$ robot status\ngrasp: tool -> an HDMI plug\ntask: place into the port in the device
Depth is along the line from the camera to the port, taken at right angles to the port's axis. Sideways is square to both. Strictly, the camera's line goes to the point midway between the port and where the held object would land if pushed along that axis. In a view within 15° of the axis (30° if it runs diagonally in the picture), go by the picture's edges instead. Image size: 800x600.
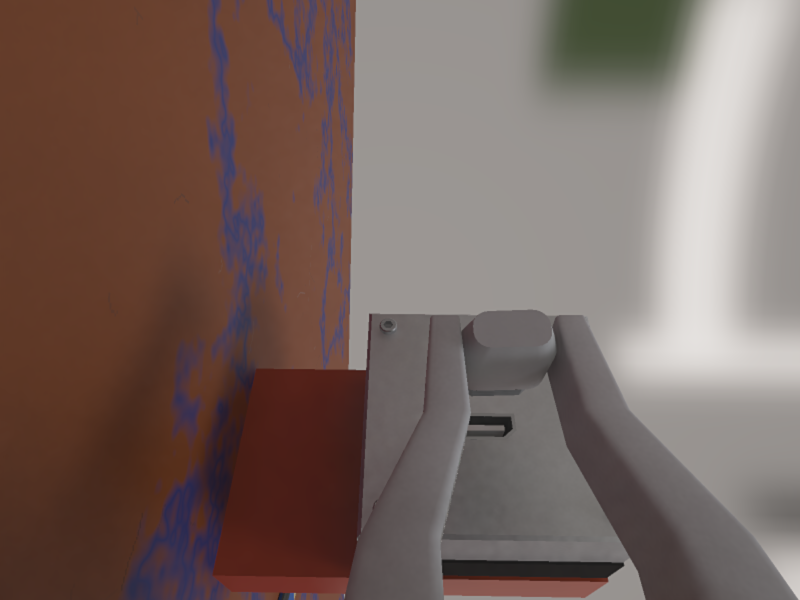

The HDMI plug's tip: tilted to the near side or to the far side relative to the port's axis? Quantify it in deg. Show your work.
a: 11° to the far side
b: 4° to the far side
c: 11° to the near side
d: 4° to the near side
If it were straight, the HDMI plug would be seen about 32° from end-on
It's seen about 21° from end-on
Its tail end leans 32 - 21 = 11° to the near side, so its tip points to the far side
Answer: a
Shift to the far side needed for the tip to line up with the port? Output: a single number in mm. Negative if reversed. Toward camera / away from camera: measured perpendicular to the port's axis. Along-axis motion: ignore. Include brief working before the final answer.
Tip at (493, 385), port at (481, 426)
Gap along the axis ≈ 19.3 mm
Pushed straight in, it lands at (481, 427)
Its miss has a component of 0.9 px to the near side
Scale that way ≈ 3.79 px/mm
Offset = 0.9 / 3.79 = 0.2 mm
Answer: 0.2
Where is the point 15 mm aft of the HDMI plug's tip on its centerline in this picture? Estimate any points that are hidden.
(503, 357)
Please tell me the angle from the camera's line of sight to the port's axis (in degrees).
27
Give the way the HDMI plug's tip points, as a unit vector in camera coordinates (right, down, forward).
[0.06, 0.48, 0.87]
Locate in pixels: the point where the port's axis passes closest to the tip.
(493, 384)
